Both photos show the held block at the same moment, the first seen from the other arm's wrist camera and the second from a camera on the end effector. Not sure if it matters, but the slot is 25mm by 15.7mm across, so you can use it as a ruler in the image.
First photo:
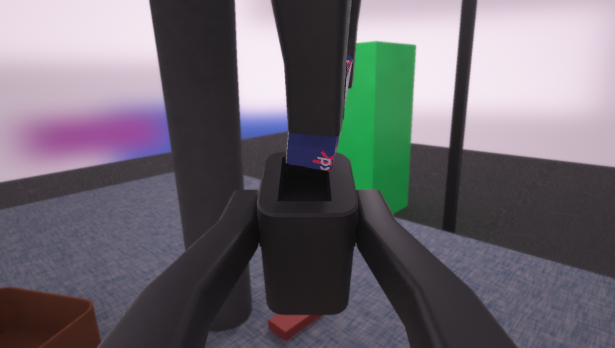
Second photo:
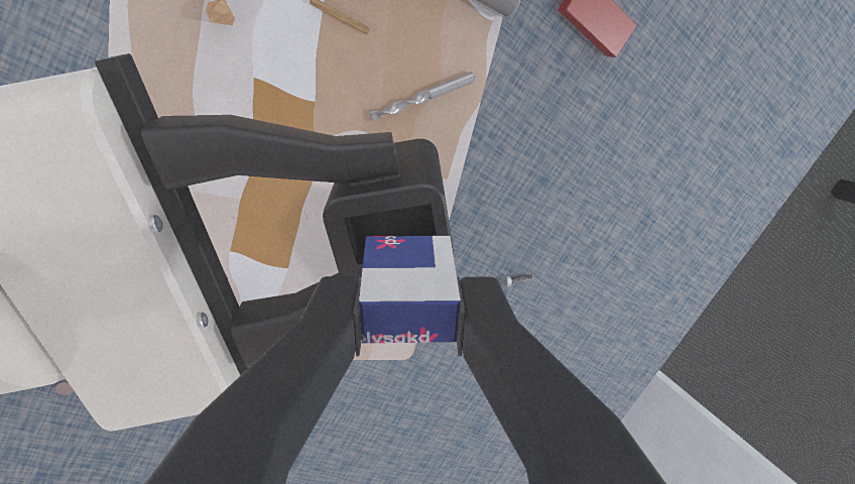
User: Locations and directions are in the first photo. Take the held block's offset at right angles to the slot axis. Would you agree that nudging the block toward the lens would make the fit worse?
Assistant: No
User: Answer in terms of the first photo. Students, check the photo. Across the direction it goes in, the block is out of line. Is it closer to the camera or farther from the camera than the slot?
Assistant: Farther
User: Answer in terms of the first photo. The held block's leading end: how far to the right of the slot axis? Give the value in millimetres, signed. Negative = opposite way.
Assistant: 3.2
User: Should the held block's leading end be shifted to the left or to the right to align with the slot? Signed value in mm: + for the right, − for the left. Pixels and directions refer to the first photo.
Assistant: -3.2
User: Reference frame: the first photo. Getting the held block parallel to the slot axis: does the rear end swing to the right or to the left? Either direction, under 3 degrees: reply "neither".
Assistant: left
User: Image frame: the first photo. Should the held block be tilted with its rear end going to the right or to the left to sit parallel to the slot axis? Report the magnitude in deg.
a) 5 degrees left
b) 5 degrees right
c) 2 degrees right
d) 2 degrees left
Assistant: a
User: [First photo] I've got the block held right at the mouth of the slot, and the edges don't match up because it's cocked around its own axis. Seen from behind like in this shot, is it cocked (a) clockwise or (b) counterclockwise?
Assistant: a
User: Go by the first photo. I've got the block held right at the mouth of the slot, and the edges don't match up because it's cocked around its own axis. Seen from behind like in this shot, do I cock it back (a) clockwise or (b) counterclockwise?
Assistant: b
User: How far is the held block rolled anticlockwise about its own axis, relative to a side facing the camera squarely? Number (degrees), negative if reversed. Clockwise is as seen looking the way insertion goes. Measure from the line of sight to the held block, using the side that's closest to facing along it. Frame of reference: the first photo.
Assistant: -6
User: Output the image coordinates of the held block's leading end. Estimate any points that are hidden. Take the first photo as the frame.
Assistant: (314, 150)
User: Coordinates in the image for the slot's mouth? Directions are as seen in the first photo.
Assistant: (304, 176)
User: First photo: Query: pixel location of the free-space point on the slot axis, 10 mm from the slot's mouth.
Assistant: (304, 149)
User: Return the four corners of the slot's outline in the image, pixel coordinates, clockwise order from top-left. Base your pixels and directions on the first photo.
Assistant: (282, 156), (327, 156), (331, 201), (277, 201)
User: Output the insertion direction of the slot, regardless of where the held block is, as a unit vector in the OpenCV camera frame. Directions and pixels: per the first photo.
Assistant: [0.00, 0.83, 0.55]
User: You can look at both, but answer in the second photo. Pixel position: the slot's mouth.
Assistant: (392, 235)
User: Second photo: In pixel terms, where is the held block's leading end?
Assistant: (408, 254)
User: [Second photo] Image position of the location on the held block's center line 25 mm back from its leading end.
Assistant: (409, 315)
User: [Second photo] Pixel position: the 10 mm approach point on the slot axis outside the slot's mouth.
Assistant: (391, 252)
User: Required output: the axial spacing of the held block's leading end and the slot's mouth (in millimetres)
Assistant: 7.3 mm
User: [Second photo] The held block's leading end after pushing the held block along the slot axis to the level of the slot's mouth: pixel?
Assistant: (408, 242)
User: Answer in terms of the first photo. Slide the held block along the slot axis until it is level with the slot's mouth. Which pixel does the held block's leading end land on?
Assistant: (314, 170)
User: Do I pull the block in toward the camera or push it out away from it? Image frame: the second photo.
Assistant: Pull it in toward the camera, 2.2 mm.
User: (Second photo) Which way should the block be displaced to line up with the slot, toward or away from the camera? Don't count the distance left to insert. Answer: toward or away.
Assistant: toward
